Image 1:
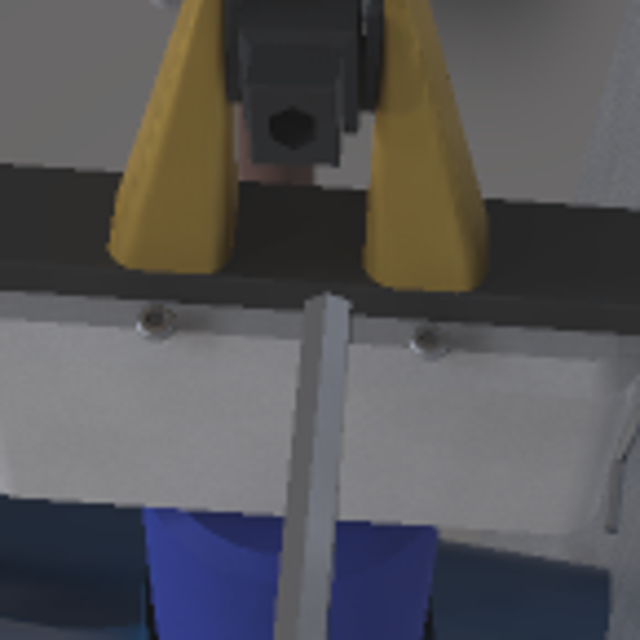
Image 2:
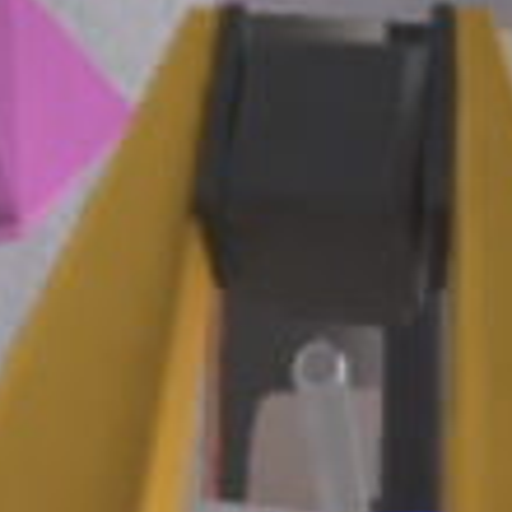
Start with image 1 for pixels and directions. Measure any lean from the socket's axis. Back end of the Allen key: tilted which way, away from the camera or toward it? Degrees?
Away from the camera, 7°
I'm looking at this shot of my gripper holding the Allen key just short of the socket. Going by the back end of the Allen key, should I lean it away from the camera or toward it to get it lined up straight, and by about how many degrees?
Toward the camera, 7°
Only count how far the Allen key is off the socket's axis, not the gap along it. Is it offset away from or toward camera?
Toward
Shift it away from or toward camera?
Away
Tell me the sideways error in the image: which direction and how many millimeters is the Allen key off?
Right, 5 mm
